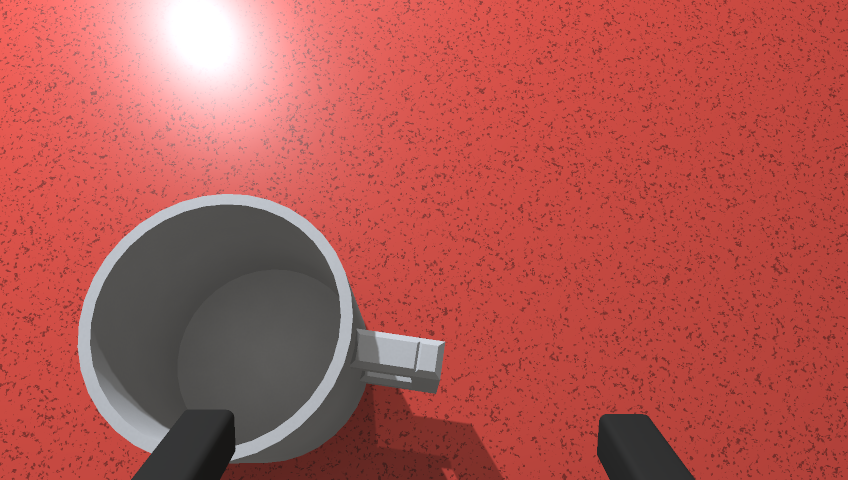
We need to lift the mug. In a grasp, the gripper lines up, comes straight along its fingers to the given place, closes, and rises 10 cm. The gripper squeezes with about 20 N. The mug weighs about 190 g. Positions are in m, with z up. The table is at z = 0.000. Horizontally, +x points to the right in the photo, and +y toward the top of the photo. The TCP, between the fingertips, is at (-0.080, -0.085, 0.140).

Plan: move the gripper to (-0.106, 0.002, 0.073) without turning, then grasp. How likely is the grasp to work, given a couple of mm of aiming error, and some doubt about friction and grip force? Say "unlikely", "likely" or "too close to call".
unlikely

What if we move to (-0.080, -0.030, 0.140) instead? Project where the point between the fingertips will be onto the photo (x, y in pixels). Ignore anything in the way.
(417, 162)

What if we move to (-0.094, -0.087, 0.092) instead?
(363, 446)

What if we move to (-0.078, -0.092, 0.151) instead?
(428, 469)

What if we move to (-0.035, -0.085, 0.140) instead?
(658, 433)
